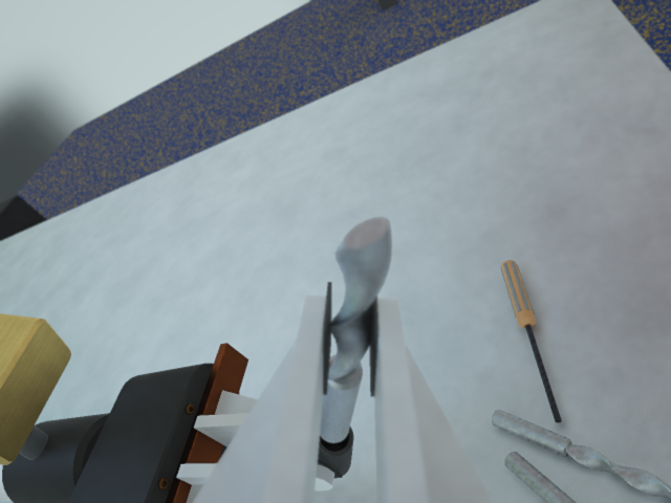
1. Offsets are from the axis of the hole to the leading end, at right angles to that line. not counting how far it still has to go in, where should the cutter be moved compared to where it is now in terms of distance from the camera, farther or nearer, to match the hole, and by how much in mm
farther, 2.7 mm
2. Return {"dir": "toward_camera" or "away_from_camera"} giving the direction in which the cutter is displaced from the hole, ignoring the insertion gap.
{"dir": "toward_camera"}
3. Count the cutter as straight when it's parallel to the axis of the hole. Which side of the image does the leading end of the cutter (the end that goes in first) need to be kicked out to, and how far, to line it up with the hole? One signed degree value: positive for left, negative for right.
-3°
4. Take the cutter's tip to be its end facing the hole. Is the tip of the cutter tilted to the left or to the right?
The tip is tilted to the left.
